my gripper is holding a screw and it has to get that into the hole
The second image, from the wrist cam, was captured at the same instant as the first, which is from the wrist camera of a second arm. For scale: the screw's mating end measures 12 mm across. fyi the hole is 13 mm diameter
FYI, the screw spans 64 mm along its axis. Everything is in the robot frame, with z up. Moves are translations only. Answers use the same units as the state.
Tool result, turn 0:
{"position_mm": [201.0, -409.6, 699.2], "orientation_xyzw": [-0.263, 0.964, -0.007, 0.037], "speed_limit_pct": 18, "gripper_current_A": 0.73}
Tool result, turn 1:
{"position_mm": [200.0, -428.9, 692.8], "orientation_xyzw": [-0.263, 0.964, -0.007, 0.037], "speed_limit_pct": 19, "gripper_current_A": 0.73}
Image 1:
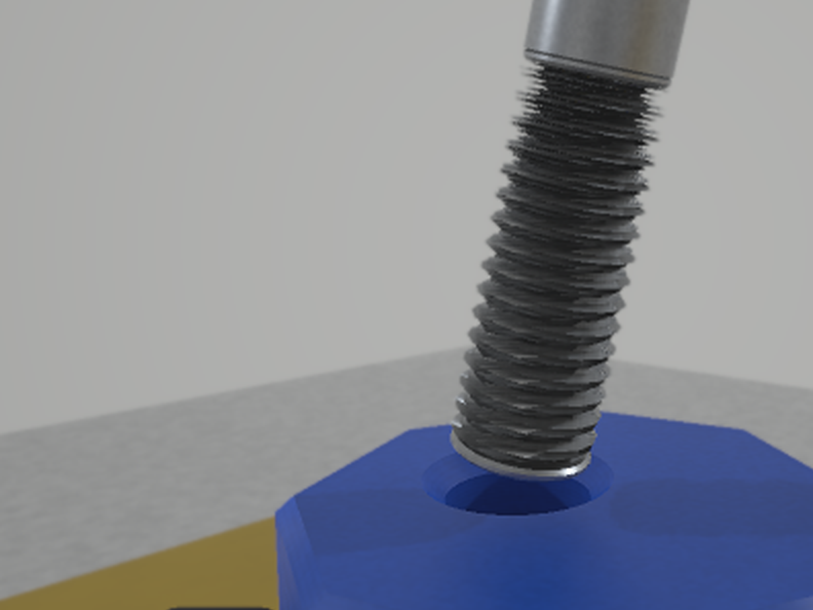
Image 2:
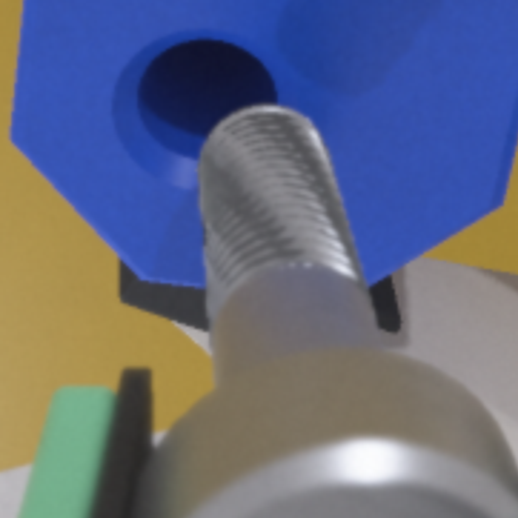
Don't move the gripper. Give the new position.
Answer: [200.0, -428.9, 692.8]
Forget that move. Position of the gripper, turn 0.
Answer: [201.0, -409.6, 699.2]
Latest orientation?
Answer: [-0.263, 0.964, -0.007, 0.037]
